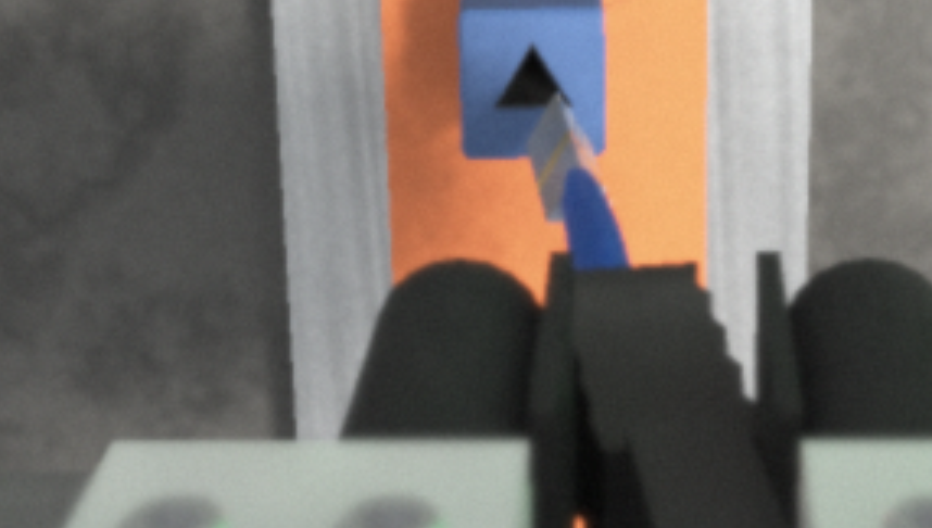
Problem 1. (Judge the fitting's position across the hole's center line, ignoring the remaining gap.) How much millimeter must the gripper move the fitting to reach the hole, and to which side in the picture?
2 mm to the left
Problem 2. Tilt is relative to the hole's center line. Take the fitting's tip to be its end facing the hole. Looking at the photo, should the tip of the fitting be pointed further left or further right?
It should be pointed further right.
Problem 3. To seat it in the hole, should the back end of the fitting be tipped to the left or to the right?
left
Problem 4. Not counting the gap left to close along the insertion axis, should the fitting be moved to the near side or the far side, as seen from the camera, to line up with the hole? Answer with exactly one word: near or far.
near
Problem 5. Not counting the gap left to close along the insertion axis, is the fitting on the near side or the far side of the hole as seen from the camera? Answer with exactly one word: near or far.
far
